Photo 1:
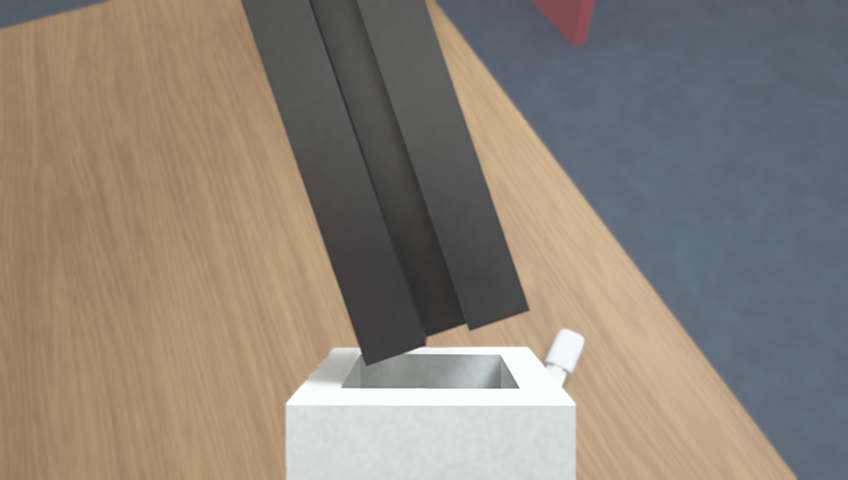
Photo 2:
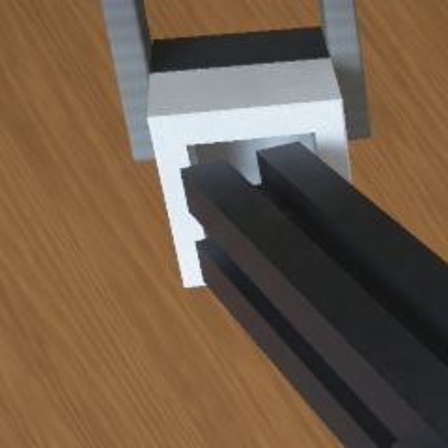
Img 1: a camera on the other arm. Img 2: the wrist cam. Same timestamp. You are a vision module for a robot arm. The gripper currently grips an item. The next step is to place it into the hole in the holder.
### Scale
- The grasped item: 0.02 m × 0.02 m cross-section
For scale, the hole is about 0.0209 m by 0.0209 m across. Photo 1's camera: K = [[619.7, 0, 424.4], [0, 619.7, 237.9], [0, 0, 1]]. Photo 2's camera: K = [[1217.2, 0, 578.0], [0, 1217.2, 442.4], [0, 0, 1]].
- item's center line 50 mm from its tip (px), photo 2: (384, 343)
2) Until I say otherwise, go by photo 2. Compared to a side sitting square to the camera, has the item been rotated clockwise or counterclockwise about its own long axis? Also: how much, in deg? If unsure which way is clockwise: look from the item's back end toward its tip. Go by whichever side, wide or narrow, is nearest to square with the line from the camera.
clockwise, 33°
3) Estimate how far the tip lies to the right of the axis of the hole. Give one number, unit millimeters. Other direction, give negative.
-2.0
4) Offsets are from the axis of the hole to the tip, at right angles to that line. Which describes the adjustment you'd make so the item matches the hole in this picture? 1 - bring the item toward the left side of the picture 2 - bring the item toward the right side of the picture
2
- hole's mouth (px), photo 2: (261, 197)
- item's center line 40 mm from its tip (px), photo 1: (347, 36)
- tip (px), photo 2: (250, 211)
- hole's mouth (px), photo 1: (430, 369)
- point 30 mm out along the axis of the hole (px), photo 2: (271, 280)
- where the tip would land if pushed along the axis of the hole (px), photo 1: (445, 369)
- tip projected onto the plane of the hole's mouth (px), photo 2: (248, 196)
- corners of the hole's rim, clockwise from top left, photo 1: (360, 353), (500, 354), (521, 389), (339, 389)
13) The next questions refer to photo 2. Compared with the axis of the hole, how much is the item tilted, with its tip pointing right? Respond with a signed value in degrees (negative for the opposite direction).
-19
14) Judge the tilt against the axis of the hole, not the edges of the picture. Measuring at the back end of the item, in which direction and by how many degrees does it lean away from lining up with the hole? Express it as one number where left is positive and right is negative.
-19°
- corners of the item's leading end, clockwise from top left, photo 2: (179, 168), (298, 140), (314, 250), (202, 281)
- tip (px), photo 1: (445, 325)
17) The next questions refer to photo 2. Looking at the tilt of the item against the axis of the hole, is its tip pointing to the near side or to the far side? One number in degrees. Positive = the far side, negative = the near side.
1
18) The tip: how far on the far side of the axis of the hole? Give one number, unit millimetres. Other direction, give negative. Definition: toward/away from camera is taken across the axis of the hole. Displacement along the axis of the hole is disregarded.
-0.2
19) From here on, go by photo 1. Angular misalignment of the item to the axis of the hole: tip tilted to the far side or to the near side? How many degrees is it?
0°
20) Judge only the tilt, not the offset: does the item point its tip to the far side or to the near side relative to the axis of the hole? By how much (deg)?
0°
